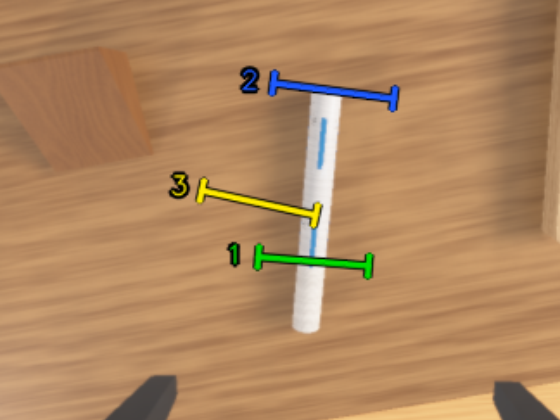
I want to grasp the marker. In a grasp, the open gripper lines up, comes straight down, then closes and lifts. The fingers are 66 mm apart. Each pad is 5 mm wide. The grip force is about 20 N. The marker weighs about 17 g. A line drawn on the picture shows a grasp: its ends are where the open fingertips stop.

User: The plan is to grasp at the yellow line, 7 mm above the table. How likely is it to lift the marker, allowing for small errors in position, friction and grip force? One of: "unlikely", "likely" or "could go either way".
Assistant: unlikely
